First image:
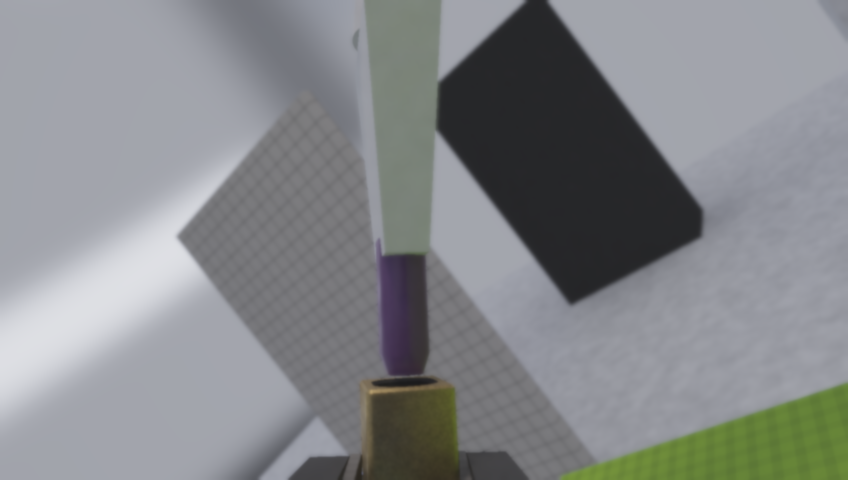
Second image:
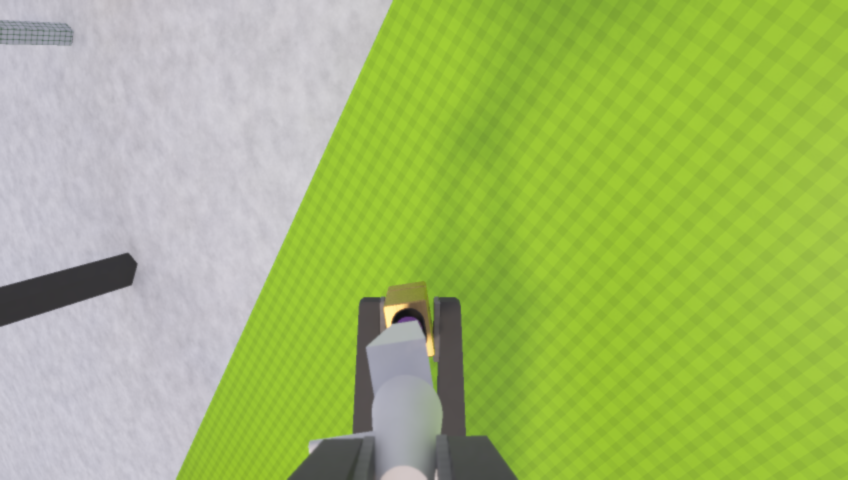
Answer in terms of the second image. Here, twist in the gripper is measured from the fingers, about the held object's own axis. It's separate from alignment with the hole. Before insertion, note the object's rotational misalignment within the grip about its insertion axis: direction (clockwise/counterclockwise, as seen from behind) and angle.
Counterclockwise, 8°
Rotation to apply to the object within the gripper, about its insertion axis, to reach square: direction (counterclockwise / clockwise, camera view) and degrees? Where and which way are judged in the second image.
clockwise, 8°
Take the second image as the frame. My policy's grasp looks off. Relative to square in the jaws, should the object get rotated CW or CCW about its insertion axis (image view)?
CW
